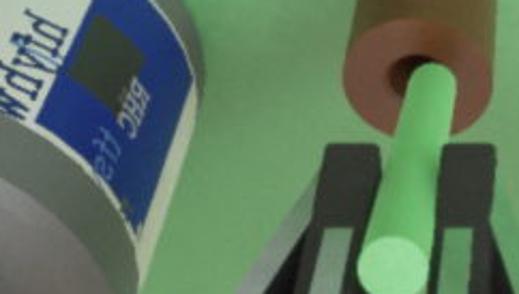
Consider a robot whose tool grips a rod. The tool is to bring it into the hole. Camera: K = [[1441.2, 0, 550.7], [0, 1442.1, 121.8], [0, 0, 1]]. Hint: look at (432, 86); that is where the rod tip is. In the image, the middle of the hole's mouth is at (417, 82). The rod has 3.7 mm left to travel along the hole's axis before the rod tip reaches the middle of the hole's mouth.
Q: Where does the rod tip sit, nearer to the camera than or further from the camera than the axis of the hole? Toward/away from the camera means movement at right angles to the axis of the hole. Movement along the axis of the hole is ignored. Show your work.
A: Tip at (432, 86), hole at (417, 82)
Gap along the axis ≈ 3.7 mm
Pushed straight in, it lands at (434, 71)
Its miss has a component of 13.2 px nearer to the camera
Scale that way ≈ 5.76 px/mm
Offset = 13.2 / 5.76 = 2.3 mm
So: nearer
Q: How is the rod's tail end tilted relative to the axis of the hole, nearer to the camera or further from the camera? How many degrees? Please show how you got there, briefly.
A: If it were straight, the rod would be seen about 36° from end-on
It's seen about 15° from end-on
Its tail end leans 36 - 15 = 21° nearer to the camera, so its tip points further from the camera
So: nearer, 21 deg
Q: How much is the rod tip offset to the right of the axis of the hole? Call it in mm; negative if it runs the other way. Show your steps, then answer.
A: Tip at (432, 86), hole at (417, 82)
Gap along the axis ≈ 3.7 mm
Pushed straight in, it lands at (434, 71)
Its miss has a component of 15.3 px to the right
Scale that way ≈ 7.12 px/mm
Offset = 15.3 / 7.12 = 2.1 mm
So: 2.1
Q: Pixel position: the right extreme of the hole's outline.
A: (447, 85)
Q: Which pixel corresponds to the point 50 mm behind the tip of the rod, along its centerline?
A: (406, 208)
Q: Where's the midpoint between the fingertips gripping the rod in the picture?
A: (414, 196)
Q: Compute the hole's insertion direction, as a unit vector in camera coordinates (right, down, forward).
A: [0.00, -0.60, 0.80]
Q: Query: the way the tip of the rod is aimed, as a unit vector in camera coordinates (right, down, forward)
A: [-0.02, -0.28, 0.96]
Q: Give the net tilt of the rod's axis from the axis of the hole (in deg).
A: 21 deg
